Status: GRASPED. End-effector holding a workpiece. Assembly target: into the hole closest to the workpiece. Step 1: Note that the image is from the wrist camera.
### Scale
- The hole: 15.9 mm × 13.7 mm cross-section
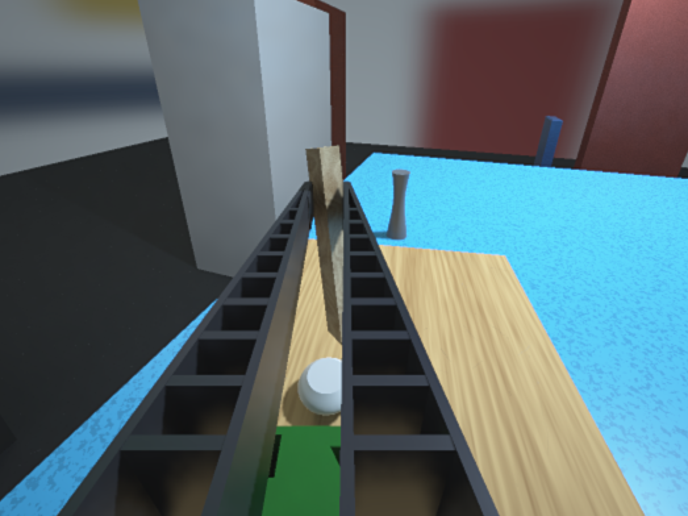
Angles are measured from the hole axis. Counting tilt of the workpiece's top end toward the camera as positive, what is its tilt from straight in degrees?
-12°

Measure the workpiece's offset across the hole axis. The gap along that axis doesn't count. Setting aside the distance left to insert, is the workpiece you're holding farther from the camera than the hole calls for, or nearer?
Farther

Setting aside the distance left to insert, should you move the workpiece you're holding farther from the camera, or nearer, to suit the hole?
Nearer

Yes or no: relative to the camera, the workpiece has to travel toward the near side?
Yes

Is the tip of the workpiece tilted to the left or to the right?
The tip is tilted to the right.

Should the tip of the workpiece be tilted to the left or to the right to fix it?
The tip should be tilted to the left.

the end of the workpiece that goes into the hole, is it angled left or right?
right
